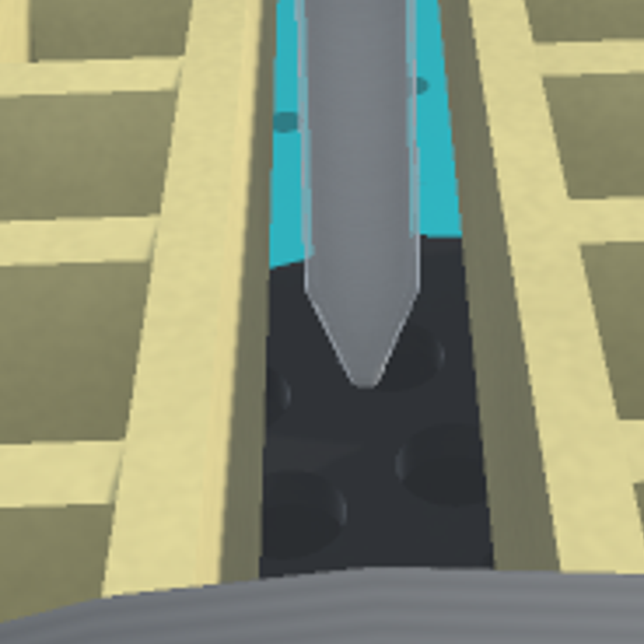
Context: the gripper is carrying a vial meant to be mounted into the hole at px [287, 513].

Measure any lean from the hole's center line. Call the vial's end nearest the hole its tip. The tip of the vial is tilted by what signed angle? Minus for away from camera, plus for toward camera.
+7°
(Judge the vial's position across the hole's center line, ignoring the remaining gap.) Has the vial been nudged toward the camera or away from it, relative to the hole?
Away from it
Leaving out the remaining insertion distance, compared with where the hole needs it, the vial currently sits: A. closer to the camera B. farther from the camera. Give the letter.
B
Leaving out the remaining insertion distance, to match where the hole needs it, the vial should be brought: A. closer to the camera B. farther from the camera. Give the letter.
A
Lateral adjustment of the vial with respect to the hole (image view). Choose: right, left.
Left
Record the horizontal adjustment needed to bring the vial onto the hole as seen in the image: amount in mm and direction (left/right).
7.7 mm left
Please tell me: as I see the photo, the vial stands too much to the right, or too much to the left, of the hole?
Too much to the right
